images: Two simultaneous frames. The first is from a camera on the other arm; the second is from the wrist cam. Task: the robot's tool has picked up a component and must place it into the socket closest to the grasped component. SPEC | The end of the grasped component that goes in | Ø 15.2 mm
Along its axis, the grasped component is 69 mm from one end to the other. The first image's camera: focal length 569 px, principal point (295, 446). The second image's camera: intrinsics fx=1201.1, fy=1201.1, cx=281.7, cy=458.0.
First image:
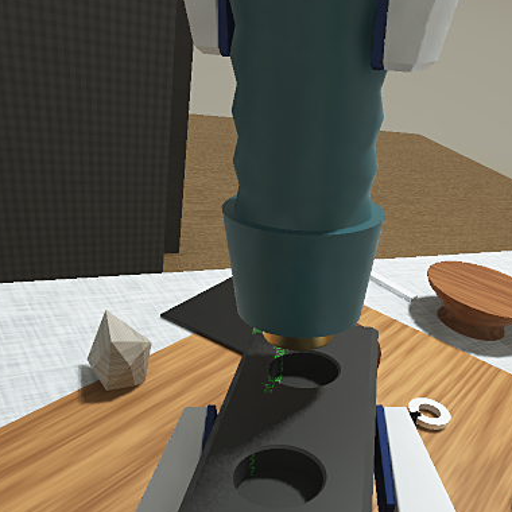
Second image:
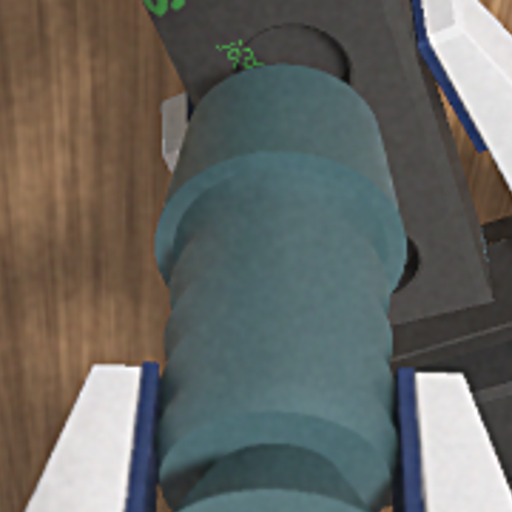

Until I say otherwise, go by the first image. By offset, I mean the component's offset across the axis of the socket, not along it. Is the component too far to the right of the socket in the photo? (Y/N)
N

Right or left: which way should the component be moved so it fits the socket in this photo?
right

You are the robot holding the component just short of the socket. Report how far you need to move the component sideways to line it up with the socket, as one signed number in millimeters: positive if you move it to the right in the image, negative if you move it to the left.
+1.4 mm
